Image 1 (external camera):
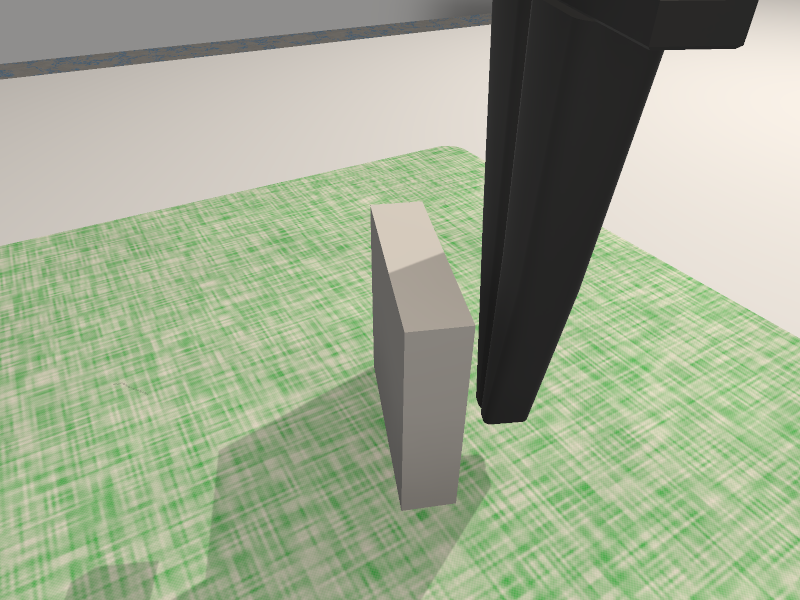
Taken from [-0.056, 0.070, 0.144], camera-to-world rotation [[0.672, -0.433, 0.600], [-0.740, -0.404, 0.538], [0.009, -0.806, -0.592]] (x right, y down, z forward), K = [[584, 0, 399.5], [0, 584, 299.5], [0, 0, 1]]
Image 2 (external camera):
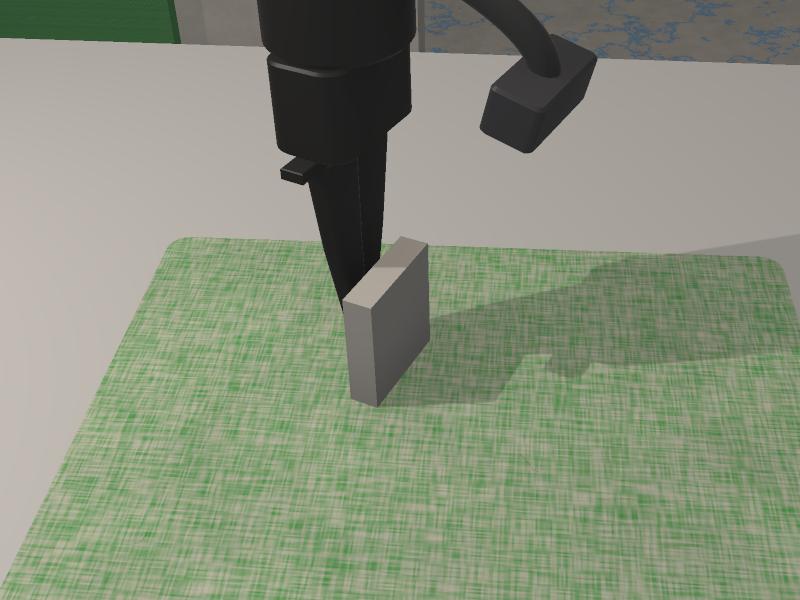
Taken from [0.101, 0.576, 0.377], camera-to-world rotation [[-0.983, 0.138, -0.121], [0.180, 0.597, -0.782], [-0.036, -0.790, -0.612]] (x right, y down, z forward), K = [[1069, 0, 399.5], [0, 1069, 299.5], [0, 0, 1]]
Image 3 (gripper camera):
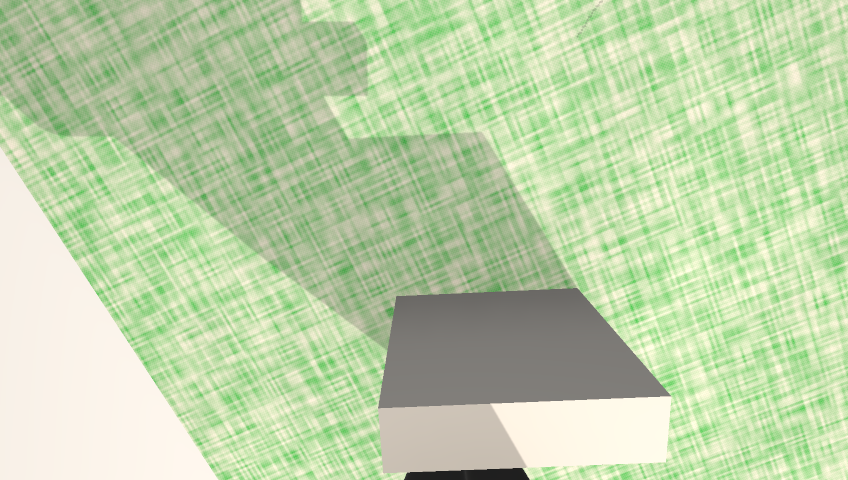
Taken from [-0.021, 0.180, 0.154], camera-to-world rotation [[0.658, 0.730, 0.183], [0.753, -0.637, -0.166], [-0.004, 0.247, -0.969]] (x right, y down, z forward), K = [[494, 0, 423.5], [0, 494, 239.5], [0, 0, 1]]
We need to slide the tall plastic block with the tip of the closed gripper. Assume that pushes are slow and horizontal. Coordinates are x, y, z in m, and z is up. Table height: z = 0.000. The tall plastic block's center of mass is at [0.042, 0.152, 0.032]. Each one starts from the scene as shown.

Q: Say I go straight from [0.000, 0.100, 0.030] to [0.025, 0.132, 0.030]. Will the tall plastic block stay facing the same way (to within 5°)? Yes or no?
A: Yes

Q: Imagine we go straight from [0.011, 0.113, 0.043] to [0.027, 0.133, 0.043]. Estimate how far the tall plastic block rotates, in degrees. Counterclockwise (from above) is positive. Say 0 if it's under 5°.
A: 0

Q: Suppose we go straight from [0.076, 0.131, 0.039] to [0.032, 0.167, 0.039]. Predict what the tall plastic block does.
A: It starts to tip over.

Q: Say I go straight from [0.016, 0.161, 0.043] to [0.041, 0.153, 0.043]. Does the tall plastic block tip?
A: Yes

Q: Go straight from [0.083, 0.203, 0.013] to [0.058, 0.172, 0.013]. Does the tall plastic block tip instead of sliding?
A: No.

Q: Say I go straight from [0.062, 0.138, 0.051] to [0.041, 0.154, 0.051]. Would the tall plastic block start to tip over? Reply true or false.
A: true

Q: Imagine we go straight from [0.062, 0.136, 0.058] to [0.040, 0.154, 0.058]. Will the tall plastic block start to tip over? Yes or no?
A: Yes
